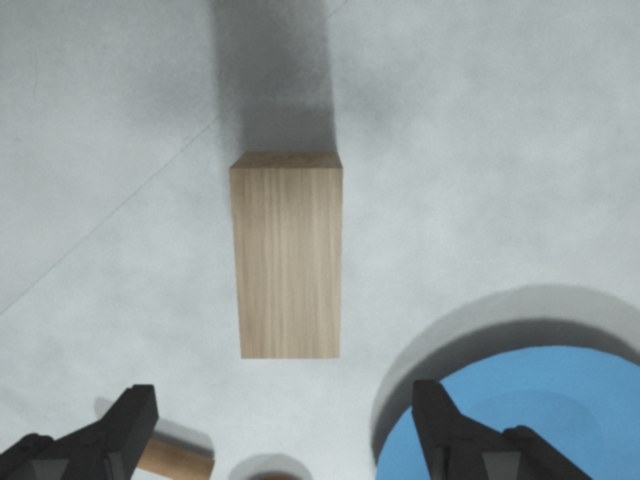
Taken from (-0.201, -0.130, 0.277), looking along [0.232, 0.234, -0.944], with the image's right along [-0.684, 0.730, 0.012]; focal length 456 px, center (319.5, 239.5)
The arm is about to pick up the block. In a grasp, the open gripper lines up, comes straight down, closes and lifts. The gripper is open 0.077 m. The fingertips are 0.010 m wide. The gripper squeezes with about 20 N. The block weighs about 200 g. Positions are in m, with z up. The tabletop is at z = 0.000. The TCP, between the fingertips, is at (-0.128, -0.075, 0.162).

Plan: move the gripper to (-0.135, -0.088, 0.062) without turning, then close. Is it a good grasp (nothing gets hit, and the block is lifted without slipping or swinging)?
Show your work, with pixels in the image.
Open fingertips: (209, 245) and (362, 243)
Their height above the table: 0.062 m
Way in: clear.
Between the pads: nothing. They close 0.004 m short of it.
Answer: No.

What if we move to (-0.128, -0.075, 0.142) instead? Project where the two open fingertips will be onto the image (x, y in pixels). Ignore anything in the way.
(176, 361) and (399, 358)

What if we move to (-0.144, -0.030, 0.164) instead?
(301, 453) and (545, 449)

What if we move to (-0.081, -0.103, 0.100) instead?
(85, 337) and (260, 335)

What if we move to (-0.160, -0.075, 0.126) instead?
(241, 281) and (454, 278)

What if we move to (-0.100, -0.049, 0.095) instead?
(211, 374) and (375, 371)

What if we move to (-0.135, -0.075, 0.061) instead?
(229, 260) and (381, 258)

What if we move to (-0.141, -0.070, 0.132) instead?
(216, 332) and (429, 329)
